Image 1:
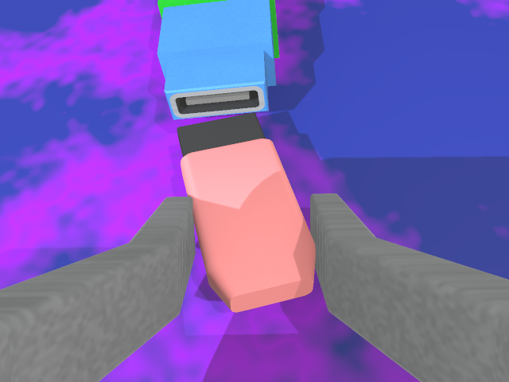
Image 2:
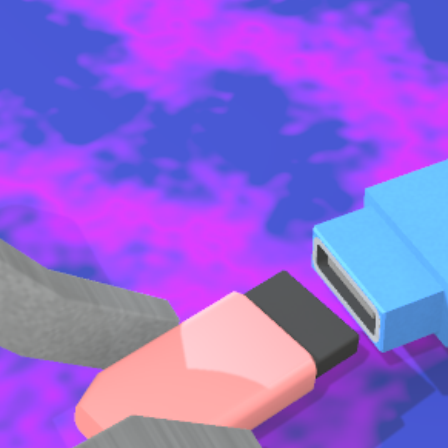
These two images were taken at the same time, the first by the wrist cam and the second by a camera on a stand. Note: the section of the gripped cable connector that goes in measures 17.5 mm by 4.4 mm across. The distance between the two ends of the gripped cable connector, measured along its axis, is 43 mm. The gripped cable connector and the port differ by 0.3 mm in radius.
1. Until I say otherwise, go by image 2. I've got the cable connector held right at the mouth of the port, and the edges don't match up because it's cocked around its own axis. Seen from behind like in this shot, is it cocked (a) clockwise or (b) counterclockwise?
a

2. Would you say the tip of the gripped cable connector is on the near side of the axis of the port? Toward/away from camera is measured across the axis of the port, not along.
No

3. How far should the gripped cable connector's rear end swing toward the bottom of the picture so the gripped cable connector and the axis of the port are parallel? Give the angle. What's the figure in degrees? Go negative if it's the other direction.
-10

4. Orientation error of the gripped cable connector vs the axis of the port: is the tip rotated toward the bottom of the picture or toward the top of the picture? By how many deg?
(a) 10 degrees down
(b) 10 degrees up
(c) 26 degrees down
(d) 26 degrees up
b

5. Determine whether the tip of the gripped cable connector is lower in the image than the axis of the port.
Yes

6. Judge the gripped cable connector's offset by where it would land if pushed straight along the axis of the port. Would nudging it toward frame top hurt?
No

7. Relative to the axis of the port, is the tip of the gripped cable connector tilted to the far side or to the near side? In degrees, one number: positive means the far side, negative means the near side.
+10

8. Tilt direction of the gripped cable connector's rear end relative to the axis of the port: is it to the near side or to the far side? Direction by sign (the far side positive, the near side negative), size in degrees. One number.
-10
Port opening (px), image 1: (217, 102)
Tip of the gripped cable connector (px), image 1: (217, 126)
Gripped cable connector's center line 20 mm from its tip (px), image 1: (239, 193)
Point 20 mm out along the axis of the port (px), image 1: (215, 172)
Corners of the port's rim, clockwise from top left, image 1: (174, 97), (257, 89), (259, 106), (179, 114)
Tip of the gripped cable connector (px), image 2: (320, 310)
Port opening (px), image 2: (345, 289)
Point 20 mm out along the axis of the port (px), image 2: (232, 331)
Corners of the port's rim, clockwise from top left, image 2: (317, 242), (376, 314), (374, 337), (316, 265)
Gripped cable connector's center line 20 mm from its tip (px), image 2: (225, 370)
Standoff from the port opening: 4 mm
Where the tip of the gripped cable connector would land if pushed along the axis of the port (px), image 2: (343, 301)
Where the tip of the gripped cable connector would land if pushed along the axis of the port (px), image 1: (217, 113)
